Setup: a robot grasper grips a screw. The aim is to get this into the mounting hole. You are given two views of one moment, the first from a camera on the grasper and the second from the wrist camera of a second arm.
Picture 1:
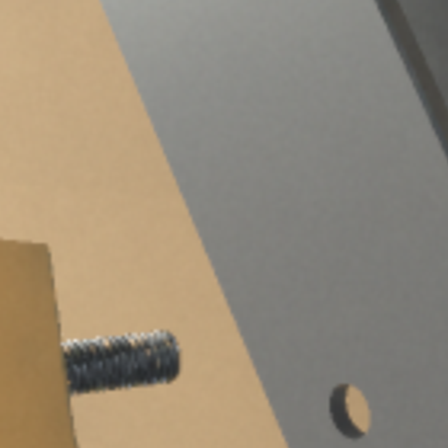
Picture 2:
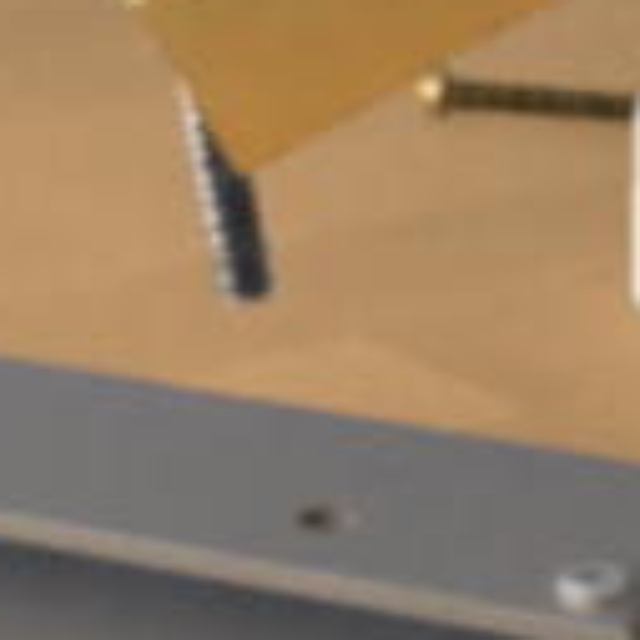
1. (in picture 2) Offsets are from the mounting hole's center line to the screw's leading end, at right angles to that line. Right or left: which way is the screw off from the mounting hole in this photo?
It's off to the left.

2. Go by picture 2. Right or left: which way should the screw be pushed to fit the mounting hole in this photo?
It should be pushed to the right.

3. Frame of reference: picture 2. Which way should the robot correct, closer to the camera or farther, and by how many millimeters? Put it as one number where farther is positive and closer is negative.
-6.6 mm

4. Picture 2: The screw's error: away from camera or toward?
Away from the camera.

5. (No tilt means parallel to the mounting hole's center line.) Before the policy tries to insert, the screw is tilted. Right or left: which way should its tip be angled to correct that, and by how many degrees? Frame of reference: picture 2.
Left, 10 degrees

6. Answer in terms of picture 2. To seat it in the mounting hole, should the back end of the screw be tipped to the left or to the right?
right

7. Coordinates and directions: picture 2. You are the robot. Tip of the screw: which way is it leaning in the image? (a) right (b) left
a
